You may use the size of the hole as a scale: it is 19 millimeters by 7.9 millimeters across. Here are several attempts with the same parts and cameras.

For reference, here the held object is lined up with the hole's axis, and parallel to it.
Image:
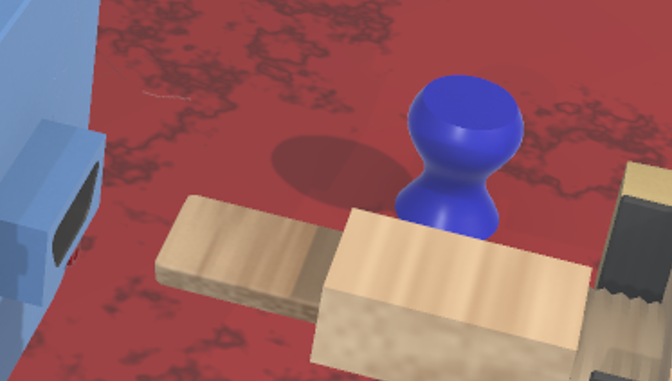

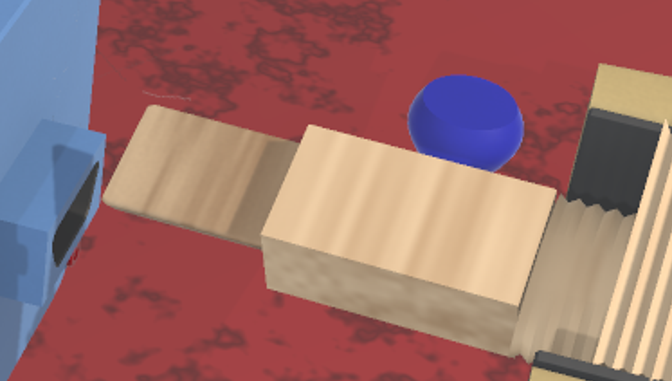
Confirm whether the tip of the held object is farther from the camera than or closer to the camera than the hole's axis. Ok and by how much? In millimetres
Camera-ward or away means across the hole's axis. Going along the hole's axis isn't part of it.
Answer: closer, 7.6 mm

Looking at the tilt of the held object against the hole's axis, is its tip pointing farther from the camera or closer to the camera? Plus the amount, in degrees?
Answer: farther, 7°

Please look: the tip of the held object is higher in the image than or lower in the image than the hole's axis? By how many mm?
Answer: higher, 9.2 mm

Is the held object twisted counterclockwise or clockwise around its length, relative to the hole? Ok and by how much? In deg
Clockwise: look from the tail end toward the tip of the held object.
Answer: counterclockwise, 21°
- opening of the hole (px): (74, 218)

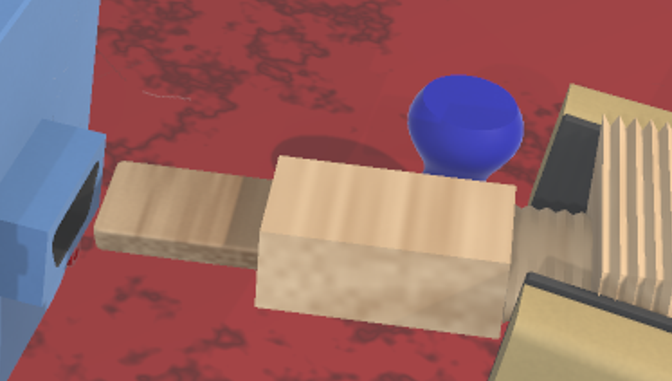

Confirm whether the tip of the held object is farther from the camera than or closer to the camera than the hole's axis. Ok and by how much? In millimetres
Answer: farther, 5.4 mm

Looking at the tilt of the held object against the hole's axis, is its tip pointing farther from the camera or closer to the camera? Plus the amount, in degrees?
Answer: closer, 2°

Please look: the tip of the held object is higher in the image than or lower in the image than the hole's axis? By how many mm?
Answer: higher, 2.3 mm

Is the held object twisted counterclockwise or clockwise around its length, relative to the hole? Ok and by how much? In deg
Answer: 0°
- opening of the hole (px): (74, 218)
